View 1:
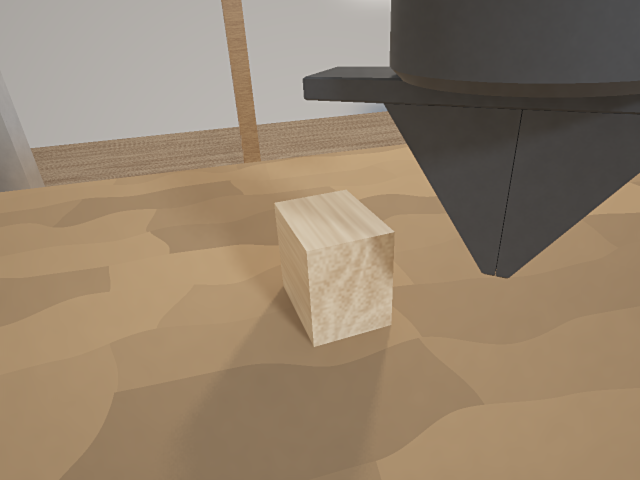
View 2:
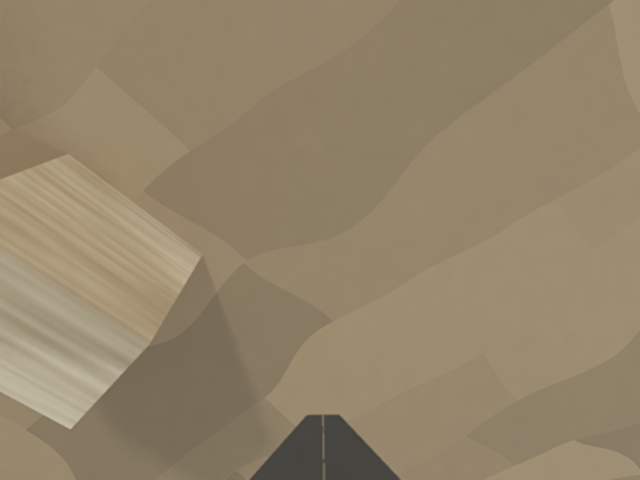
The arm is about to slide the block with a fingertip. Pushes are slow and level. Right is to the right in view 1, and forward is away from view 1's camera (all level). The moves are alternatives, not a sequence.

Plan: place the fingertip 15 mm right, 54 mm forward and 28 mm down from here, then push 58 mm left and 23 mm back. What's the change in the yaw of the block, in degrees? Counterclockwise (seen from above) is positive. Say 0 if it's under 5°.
-57

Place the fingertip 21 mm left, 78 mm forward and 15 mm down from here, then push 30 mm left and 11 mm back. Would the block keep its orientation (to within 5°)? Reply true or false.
false
